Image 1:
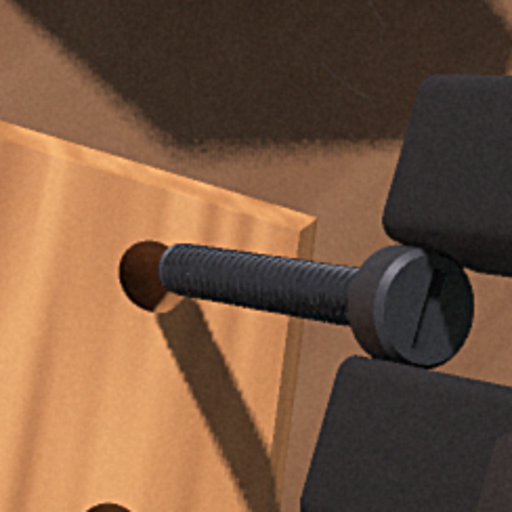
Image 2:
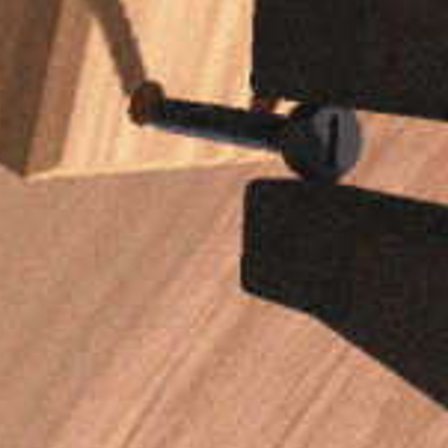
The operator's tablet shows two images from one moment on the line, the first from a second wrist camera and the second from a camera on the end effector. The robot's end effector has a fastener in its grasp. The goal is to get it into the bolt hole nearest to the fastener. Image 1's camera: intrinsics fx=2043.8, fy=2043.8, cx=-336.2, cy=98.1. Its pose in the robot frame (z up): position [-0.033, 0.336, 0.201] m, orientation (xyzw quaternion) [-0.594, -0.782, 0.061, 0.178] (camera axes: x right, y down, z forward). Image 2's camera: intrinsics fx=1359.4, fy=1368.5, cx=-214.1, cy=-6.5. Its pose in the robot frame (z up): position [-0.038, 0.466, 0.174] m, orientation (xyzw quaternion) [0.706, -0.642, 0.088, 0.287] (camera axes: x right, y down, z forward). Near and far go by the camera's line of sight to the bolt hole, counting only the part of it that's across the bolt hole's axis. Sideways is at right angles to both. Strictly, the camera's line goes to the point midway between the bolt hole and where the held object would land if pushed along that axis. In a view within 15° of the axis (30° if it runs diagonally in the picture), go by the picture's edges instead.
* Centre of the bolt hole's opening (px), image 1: (153, 276)
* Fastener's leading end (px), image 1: (179, 268)
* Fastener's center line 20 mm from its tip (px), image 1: (423, 308)
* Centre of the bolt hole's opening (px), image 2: (146, 103)
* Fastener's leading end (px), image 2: (162, 114)
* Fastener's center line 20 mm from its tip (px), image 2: (329, 142)
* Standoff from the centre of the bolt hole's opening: 2.4 mm
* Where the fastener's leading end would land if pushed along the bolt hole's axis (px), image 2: (142, 104)
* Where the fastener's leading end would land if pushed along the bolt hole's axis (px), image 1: (161, 278)
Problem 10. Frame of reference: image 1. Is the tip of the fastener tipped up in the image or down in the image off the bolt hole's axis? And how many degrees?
Up, 20°
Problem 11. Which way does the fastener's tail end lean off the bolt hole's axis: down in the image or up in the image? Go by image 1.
Down
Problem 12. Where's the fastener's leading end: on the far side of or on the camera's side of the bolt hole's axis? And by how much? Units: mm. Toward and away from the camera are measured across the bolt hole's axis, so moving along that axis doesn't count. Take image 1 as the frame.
Far side, 0.4 mm
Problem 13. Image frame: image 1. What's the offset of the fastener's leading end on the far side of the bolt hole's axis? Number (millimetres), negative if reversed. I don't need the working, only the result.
0.4
